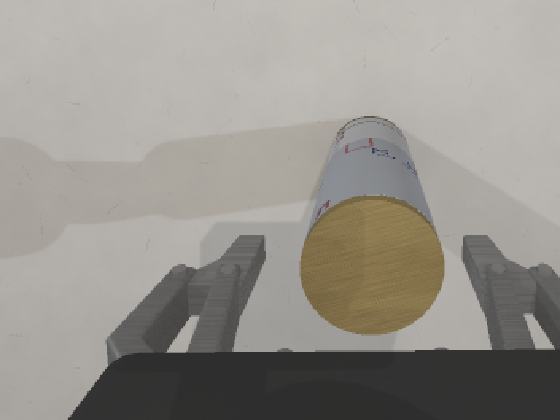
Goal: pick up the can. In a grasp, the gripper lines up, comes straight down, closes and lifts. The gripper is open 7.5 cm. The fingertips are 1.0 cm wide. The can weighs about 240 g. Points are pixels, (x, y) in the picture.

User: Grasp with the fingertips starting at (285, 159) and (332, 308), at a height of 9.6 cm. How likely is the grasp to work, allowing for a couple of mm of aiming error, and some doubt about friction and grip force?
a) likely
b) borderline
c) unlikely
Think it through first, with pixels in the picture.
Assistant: Way in: clear.
The fingers overlap it by 3.8 cm from their tips.
They meet a corner or a slope.
That's too steep for friction to hold.
Answer: c
